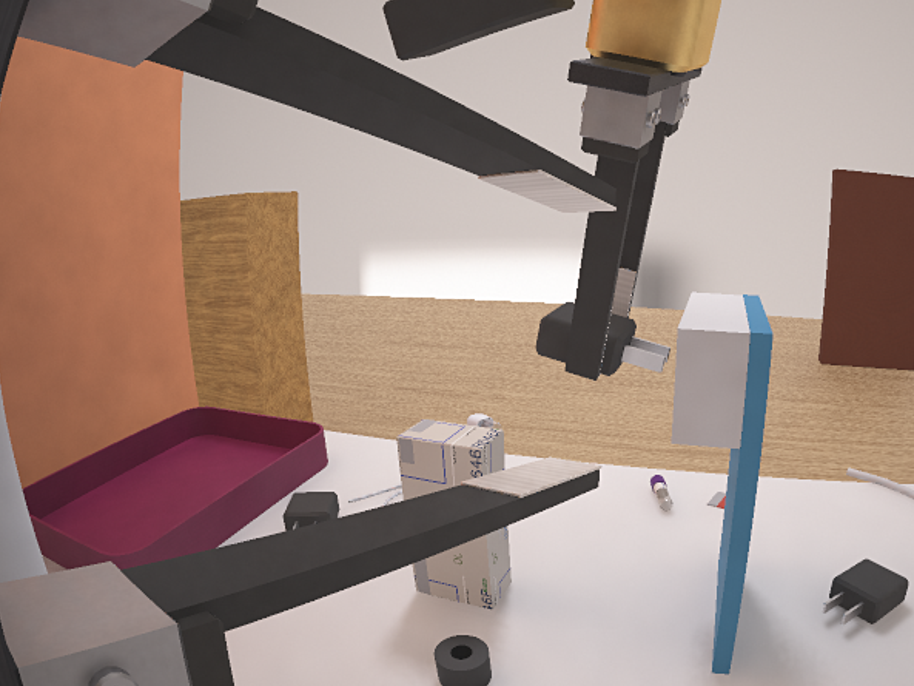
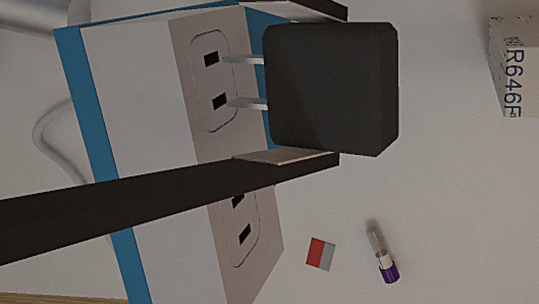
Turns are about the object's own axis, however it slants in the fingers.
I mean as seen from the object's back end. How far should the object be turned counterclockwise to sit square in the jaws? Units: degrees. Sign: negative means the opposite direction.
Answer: -12.7

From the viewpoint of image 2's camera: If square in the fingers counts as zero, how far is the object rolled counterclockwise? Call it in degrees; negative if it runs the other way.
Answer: 12.7

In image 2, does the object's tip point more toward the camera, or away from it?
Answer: Away

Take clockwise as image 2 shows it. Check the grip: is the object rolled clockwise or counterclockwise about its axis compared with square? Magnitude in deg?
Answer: 12.7° counterclockwise
